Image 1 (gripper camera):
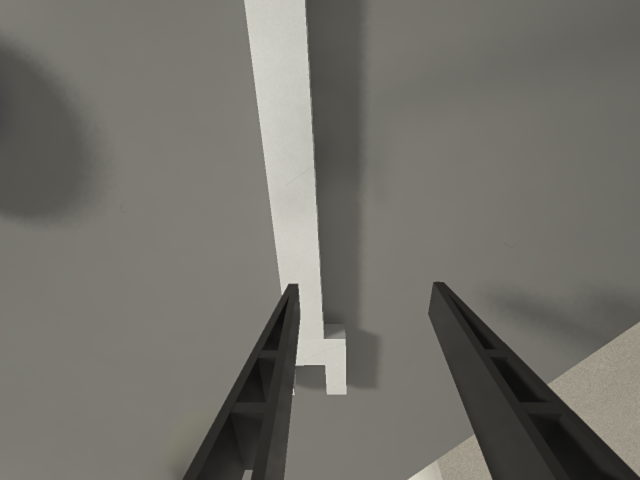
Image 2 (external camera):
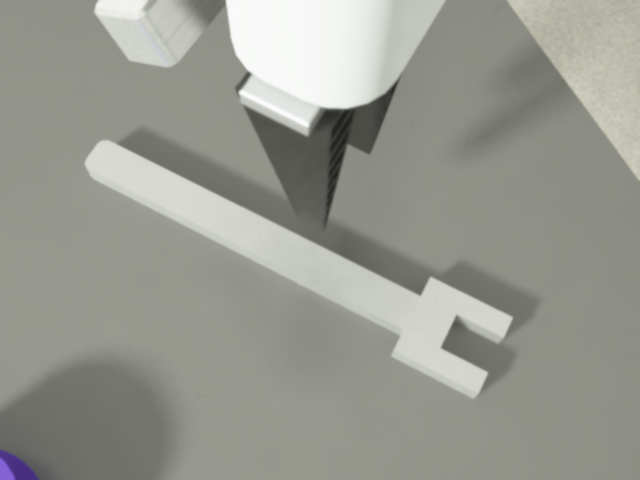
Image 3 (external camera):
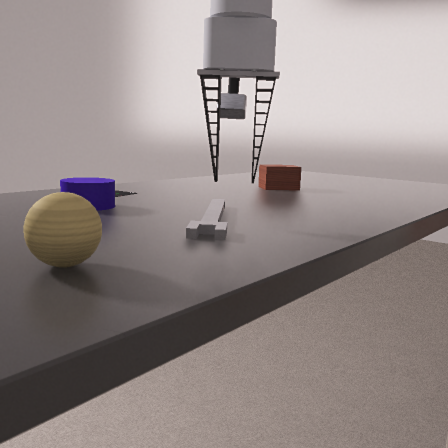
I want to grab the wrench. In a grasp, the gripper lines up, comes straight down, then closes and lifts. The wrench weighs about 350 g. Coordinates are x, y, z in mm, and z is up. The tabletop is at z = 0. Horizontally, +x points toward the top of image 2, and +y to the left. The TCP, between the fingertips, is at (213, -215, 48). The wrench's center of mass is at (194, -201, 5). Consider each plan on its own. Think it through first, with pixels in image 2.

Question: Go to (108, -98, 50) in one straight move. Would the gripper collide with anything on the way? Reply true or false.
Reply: Path of the gripper's tip: (336, 183) to (20, 435)
Height above the table: 48 mm to 50 mm
Nothing is in the way.
Answer: false

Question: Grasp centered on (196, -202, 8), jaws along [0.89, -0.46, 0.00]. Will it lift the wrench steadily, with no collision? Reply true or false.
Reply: Open fingertips: (285, 291) and (324, 222)
Their height above the table: 8 mm
Way in: clear.
The fingers overlap it by 3 mm from their tips.
Width at the pads: 17 mm
Once gripped, the pads press on it head-on.
Weight: about 350 g
Center of mass: (303, 261), 0 mm horizontally from the middle of where it's gripped
The pads can hold that.
Answer: true

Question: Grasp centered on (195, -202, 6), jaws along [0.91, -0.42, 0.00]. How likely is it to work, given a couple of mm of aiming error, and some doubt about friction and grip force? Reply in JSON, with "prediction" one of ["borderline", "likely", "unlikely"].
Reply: Open fingertips: (287, 296) and (323, 225)
Their height above the table: 6 mm
Way in: clear.
The fingers overlap it by 5 mm from their tips.
Width at the pads: 17 mm
Once gripped, the pads press on it head-on.
Weight: about 350 g
Center of mass: (303, 261), 1 mm horizontally from the middle of where it's gripped
The pads can hold that.
Answer: {"prediction": "likely"}
